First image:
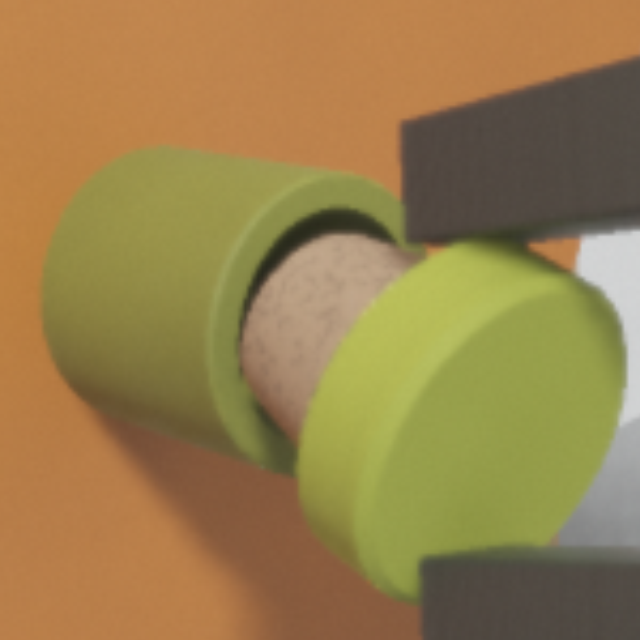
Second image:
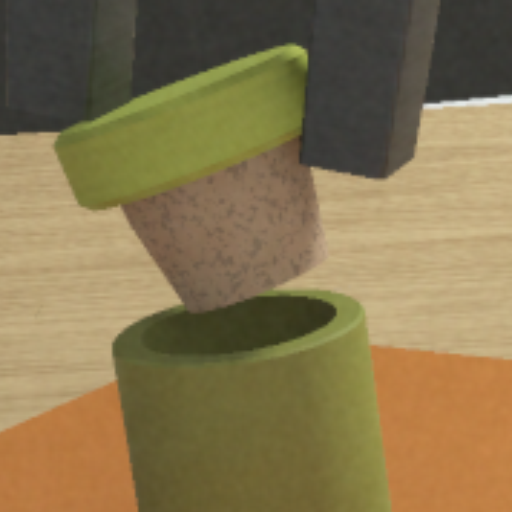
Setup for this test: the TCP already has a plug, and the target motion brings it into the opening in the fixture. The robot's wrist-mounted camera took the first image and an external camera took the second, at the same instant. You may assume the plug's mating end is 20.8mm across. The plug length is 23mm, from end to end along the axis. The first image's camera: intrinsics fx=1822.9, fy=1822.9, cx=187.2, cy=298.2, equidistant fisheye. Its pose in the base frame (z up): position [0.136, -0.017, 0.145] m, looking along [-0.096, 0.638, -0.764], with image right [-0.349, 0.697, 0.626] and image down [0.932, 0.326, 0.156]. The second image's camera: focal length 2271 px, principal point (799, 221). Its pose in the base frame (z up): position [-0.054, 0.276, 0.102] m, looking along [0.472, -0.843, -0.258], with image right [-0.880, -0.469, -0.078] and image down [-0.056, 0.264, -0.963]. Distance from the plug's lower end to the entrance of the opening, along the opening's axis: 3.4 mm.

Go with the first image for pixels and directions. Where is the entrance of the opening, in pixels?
(329, 327)
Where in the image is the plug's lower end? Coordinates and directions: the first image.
(318, 322)
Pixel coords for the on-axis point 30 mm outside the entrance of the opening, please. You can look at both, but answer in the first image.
(593, 391)
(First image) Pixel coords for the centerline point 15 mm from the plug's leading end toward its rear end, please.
(435, 402)
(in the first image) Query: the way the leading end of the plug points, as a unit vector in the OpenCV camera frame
[-0.58, -0.42, 0.70]
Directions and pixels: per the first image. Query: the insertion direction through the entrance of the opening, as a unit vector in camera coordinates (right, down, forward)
[-0.63, -0.16, 0.76]
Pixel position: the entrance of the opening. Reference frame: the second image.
(239, 324)
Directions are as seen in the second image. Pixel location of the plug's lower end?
(259, 282)
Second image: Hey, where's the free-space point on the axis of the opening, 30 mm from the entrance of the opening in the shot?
(199, 59)
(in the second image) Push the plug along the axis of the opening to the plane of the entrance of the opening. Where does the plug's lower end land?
(263, 311)
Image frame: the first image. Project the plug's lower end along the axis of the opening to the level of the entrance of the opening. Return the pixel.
(292, 316)
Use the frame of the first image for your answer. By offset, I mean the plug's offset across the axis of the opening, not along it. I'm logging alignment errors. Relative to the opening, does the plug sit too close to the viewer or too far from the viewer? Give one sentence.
It sits too close to the viewer.
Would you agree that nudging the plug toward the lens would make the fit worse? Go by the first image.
Yes
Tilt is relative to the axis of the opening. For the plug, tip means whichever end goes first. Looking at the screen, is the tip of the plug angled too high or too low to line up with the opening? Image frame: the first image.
Too high
